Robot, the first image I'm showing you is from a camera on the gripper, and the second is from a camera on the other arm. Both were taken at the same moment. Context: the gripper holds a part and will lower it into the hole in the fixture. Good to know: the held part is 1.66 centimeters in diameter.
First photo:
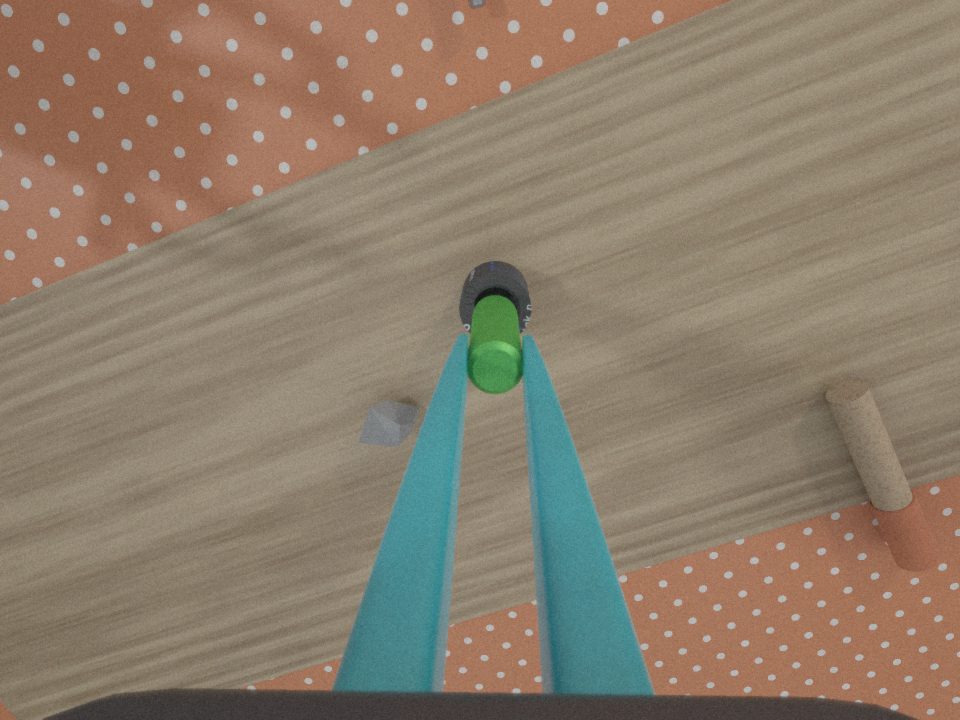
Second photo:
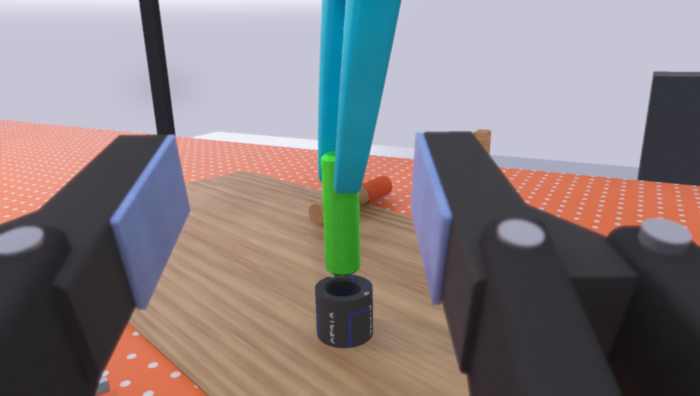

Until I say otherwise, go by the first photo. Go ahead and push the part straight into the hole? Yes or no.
Yes. It's lined up and straight, so push it straight in.
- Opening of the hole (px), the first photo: [495, 309]
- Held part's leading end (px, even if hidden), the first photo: [495, 315]
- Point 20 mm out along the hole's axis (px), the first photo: [495, 324]
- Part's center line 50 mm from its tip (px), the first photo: [495, 362]
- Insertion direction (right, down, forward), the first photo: [0.01, -0.35, 0.94]
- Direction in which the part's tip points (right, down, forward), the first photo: [0.01, -0.35, 0.94]
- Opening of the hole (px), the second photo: [343, 286]
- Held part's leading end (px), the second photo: [343, 270]
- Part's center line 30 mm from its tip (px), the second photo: [341, 210]
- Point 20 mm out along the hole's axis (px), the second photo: [342, 248]
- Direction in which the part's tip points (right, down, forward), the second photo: [0.03, 0.96, 0.29]
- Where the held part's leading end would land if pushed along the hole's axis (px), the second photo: [343, 286]
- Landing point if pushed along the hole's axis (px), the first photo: [495, 309]
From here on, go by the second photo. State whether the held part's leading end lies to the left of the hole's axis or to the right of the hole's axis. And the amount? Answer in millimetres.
0.0 mm
